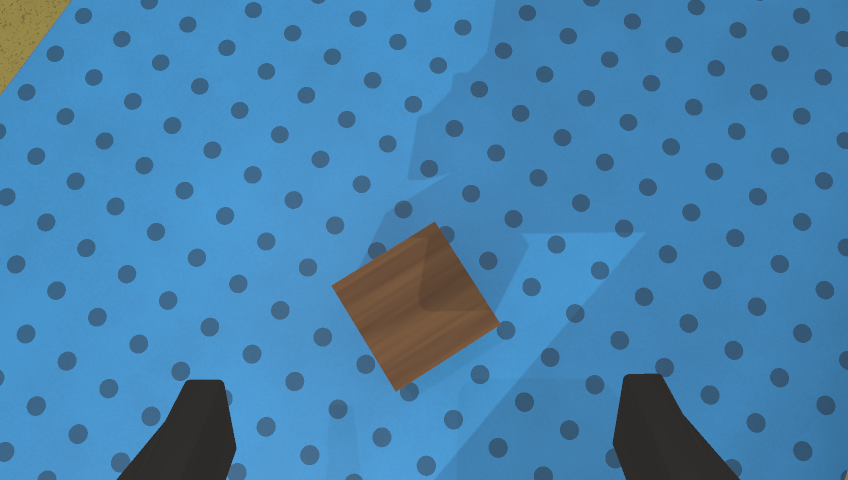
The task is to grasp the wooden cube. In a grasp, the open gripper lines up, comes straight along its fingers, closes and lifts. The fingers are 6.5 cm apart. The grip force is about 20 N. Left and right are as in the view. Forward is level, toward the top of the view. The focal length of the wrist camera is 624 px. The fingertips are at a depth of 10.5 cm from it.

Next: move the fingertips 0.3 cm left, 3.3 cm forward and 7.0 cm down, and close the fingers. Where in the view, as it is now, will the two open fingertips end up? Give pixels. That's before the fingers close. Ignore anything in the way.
(301, 264) and (527, 261)

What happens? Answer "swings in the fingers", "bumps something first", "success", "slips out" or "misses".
success

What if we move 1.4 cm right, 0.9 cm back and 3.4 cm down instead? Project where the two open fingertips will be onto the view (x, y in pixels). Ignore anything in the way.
(341, 435) and (636, 431)

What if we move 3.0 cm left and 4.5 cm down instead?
(163, 390) and (434, 387)
